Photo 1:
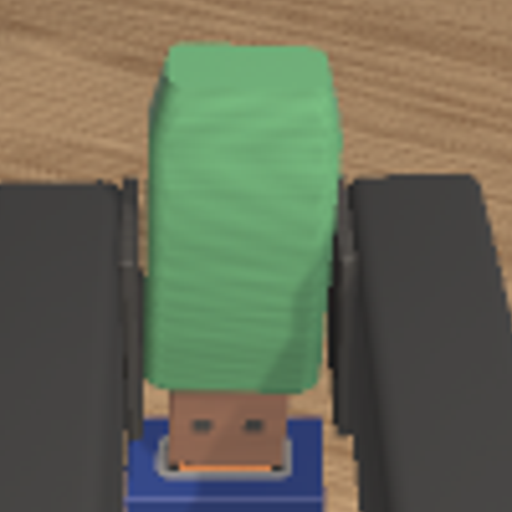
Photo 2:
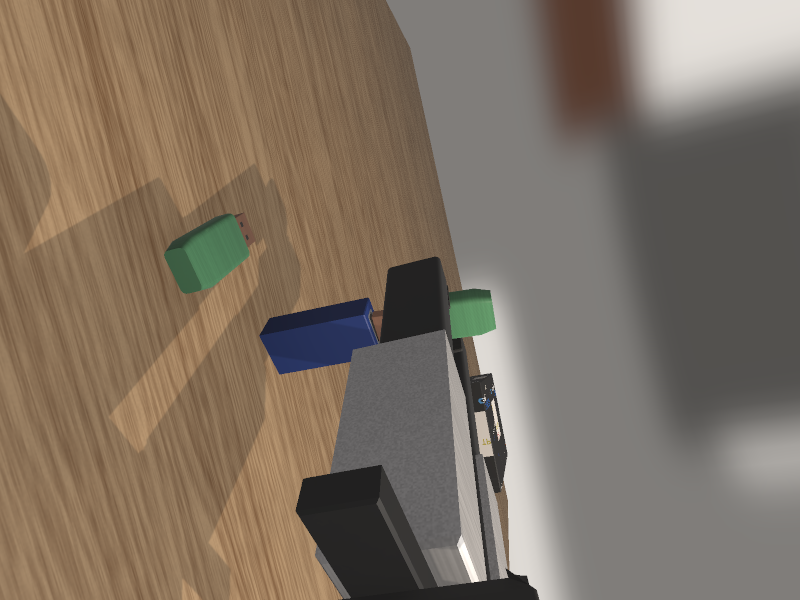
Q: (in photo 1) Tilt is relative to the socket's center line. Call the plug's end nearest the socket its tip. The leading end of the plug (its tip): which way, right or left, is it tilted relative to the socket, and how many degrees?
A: Left, 3°
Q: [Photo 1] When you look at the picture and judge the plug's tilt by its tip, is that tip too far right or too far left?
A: The tip is too far left.
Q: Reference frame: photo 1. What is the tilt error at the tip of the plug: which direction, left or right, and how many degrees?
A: Left, 3°
